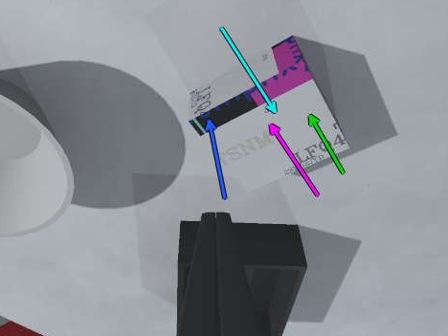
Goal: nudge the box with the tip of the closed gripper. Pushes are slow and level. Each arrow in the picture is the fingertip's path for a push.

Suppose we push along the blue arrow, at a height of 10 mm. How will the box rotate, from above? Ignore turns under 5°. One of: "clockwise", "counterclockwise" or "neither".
clockwise
